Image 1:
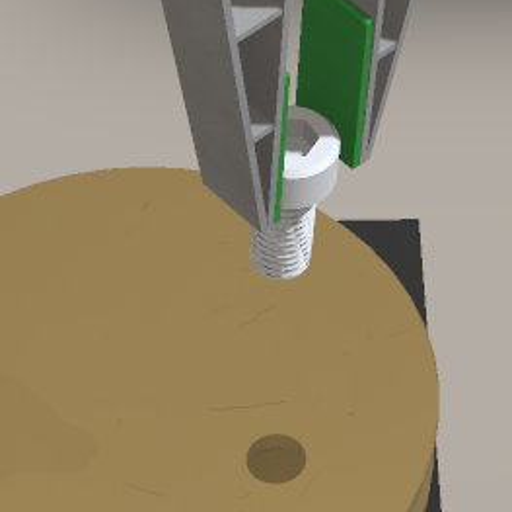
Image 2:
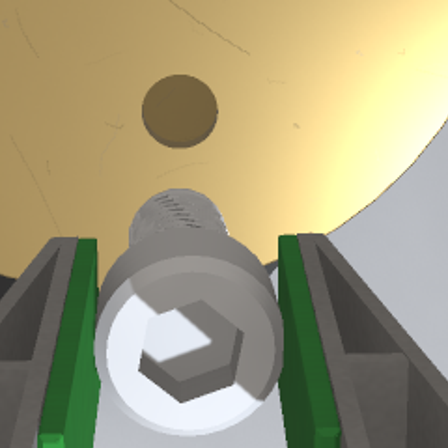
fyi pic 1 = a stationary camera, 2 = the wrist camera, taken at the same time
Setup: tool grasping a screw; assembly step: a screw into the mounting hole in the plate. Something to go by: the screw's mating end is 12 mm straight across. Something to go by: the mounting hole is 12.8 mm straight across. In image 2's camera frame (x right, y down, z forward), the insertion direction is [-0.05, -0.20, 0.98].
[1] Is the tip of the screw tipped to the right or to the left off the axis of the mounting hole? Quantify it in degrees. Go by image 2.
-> 2° left
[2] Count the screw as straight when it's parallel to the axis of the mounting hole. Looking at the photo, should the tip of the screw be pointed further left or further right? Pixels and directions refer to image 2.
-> It should be pointed further right.
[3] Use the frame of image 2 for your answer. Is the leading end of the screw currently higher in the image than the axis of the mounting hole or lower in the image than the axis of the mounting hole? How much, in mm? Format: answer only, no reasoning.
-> 1.4 mm higher
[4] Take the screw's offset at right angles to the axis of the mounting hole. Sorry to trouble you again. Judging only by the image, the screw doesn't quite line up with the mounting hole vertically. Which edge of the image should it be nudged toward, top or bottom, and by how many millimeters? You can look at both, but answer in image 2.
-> Bottom, 1.4 mm
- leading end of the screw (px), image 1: [280, 258]
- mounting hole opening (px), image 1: [276, 458]
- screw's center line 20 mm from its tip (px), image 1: [286, 191]
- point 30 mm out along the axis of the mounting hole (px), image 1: [279, 376]
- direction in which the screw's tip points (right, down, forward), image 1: [-0.20, 0.70, 0.69]
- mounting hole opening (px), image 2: [179, 111]
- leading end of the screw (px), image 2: [178, 234]
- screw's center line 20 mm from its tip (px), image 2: [184, 294]
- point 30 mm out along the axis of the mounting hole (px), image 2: [179, 160]
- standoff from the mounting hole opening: 68.1 mm
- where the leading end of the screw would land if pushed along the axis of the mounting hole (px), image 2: [179, 103]
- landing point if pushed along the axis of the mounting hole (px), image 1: [271, 454]
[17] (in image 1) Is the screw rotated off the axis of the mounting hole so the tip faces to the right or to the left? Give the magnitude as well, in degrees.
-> 2° left
